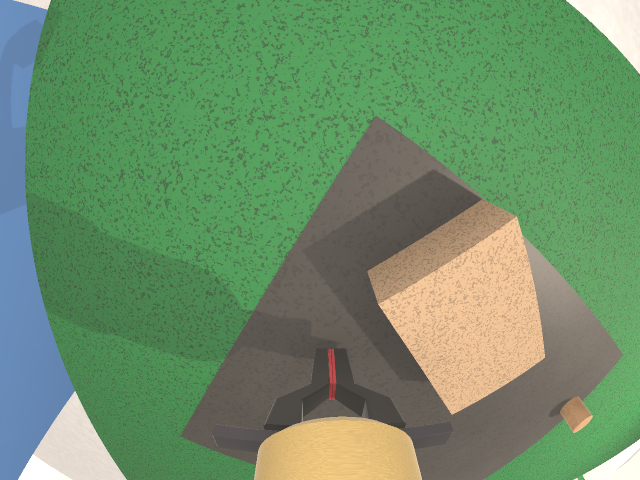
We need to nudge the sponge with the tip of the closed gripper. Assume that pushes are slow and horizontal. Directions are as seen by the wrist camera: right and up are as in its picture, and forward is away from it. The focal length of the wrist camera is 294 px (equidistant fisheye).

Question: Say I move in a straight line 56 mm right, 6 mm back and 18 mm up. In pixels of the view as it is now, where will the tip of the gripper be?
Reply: (437, 325)

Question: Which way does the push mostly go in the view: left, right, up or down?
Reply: right

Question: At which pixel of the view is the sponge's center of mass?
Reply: (472, 322)

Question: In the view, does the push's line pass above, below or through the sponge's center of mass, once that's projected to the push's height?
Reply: Through it

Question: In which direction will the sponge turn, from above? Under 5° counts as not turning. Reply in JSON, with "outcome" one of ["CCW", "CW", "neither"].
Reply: {"outcome": "neither"}
